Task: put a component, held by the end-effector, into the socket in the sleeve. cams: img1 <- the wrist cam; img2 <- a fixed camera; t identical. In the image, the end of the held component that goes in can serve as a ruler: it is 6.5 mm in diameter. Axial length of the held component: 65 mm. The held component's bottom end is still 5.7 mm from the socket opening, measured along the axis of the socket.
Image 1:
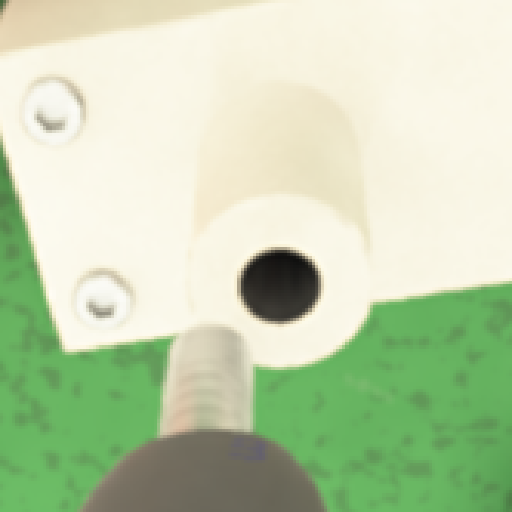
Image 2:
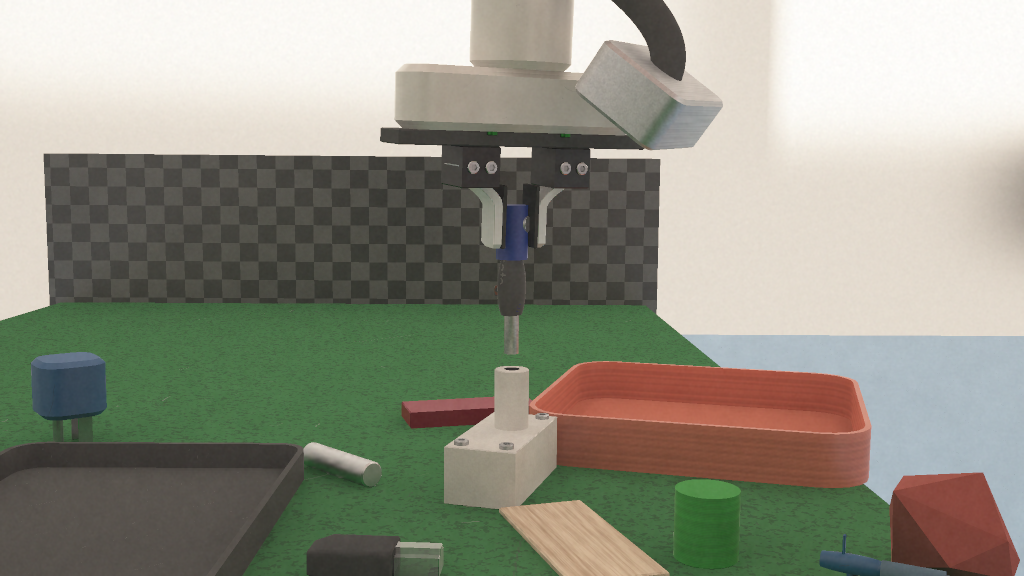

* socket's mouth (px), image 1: [279, 286]
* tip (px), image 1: [211, 357]
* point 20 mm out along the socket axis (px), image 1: [280, 421]
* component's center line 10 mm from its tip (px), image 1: [206, 427]
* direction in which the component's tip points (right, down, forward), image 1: [0.05, -0.61, 0.79]
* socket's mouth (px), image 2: [511, 368]
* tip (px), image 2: [511, 353]
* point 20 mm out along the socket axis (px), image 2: [512, 322]
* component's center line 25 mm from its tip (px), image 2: [511, 296]
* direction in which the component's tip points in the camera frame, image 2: [-0.01, 0.99, 0.11]
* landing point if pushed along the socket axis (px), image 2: [511, 366]
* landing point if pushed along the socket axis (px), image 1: [213, 322]

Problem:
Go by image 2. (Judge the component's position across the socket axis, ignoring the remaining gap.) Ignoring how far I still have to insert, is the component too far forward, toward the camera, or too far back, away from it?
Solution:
It's too far back.
